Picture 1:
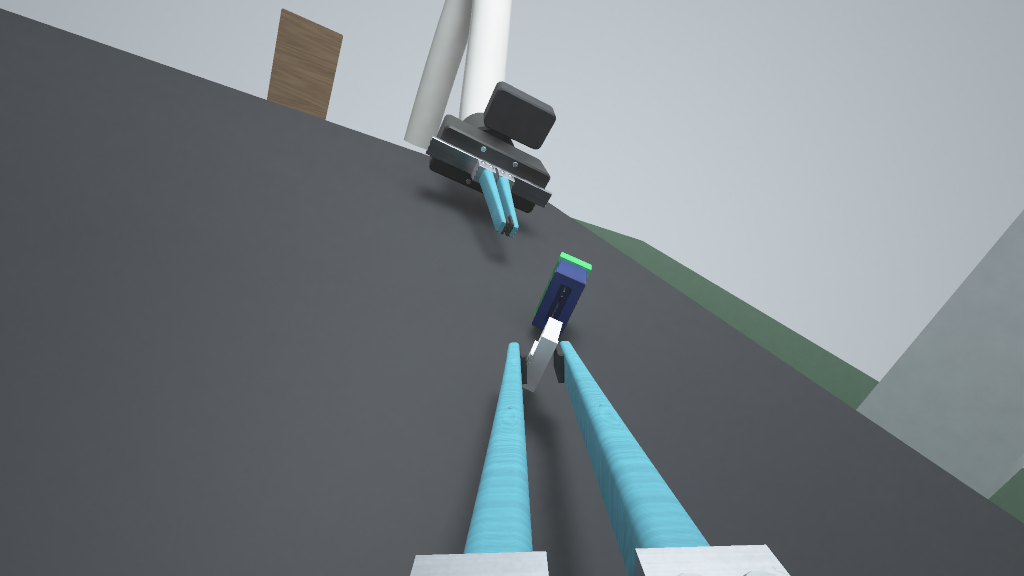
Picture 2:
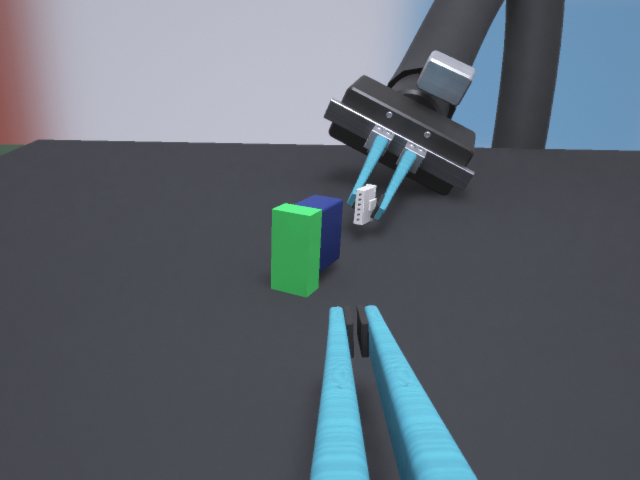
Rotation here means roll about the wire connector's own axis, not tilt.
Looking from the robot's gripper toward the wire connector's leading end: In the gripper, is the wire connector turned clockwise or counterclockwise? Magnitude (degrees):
Clockwise, 23°
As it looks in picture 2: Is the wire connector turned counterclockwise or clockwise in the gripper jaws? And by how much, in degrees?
Counterclockwise, 23°
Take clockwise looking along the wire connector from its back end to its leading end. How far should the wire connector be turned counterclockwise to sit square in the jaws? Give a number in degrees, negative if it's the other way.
23
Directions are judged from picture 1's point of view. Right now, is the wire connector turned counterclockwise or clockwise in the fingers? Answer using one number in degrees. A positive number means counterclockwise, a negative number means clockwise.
-23
